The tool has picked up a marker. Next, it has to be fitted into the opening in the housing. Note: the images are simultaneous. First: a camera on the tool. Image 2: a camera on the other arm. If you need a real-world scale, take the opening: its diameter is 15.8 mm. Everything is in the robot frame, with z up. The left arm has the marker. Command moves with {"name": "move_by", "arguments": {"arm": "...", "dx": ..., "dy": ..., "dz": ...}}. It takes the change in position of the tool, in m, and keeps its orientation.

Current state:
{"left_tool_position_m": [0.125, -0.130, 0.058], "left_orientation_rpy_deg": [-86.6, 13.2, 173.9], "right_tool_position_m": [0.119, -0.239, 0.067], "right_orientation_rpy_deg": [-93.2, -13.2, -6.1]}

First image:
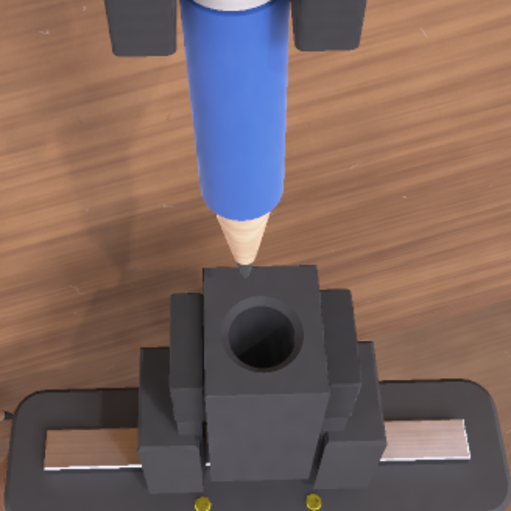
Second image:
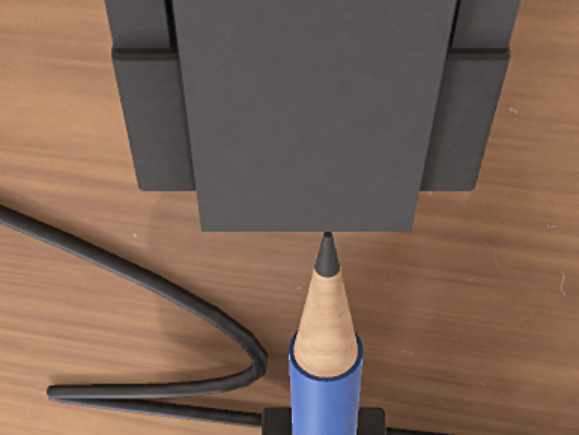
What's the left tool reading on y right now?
-0.130 m
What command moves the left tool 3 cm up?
{"name": "move_by", "arguments": {"arm": "left", "dx": 0.000, "dy": 0.000, "dz": 0.030}}
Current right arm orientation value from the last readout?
[-93.2, -13.2, -6.1]
